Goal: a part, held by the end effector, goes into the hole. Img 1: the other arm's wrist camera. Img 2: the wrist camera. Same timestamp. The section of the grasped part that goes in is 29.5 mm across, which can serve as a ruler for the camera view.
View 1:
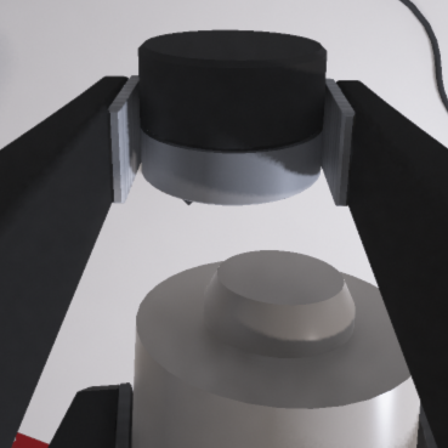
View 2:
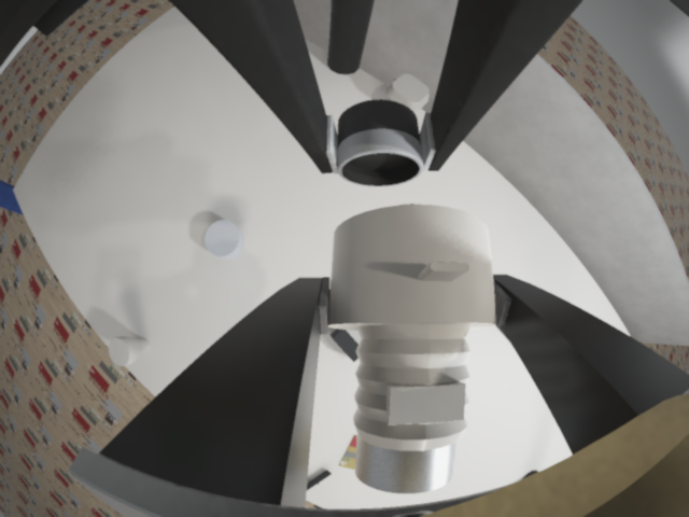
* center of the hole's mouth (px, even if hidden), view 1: (231,166)
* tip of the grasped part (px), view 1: (280,274)
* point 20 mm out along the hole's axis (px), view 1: (230,258)
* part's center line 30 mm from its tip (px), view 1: (271,419)
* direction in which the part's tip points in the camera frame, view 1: [0.05, -1.00, -0.08]
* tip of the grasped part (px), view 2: (410,219)
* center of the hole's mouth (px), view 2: (380,171)
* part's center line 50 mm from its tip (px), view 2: (411,361)
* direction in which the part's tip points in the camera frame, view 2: [0.04, -0.96, 0.29]
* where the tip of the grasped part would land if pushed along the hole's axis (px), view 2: (406,167)
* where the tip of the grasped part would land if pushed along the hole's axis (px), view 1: (284,174)
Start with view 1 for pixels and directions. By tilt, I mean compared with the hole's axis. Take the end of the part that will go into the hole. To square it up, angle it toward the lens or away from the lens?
Toward the lens
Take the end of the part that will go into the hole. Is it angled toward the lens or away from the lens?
Away from the lens
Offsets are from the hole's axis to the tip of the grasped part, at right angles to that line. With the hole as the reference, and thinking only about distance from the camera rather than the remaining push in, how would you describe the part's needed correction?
Further from the camera
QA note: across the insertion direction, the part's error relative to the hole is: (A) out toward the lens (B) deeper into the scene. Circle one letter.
A
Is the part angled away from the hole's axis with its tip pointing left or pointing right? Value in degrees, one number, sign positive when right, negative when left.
2
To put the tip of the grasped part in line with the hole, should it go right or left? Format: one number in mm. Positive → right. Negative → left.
-10.0
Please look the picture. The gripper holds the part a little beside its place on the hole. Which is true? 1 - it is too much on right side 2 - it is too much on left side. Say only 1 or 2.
1
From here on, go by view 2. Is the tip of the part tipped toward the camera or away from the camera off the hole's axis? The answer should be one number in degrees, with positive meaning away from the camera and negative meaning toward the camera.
9
